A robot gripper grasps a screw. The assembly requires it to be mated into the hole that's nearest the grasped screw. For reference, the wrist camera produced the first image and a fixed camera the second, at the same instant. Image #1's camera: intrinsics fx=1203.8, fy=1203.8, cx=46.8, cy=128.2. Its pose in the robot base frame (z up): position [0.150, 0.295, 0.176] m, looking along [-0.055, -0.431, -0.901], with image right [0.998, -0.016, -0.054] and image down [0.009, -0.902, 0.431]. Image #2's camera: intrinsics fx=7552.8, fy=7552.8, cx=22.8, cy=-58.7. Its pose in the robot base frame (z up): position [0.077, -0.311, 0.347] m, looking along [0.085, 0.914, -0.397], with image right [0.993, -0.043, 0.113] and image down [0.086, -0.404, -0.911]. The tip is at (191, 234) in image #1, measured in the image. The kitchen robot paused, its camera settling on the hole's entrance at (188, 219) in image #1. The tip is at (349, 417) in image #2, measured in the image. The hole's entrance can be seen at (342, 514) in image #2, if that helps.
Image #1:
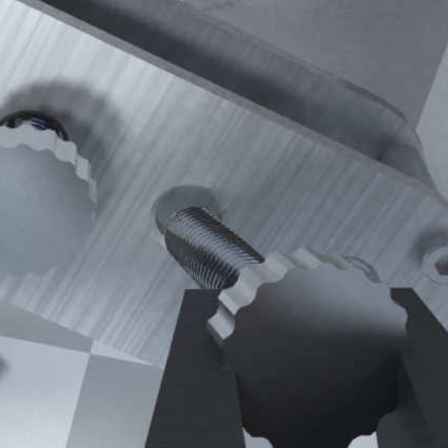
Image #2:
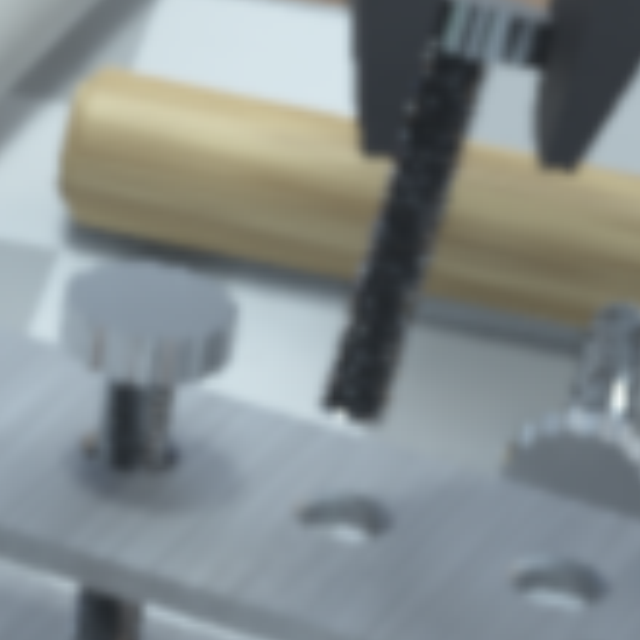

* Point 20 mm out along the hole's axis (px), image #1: (200, 328)
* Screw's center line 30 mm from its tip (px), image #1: (290, 332)
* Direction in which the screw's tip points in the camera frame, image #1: [-0.13, -0.16, 0.98]
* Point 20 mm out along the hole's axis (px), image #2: (374, 295)
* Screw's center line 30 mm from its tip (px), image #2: (455, 66)
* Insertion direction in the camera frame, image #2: [-0.11, 0.91, 0.40]
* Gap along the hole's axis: 7.5 mm
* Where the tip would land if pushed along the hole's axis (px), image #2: (337, 499)
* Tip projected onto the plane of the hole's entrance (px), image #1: (187, 197)

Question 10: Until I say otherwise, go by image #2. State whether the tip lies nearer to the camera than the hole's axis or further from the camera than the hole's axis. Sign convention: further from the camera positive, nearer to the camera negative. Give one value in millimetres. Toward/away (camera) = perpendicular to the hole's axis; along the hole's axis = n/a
2.6

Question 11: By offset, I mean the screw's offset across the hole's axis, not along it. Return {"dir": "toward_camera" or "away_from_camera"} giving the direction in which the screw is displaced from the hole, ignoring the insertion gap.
{"dir": "away_from_camera"}

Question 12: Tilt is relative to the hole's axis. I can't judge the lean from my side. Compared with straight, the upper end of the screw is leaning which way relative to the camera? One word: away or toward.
away

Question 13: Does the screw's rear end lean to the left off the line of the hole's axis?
No

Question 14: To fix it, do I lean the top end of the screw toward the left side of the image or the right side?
Left side

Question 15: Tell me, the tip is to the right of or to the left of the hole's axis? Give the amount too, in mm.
Left, 0.6 mm
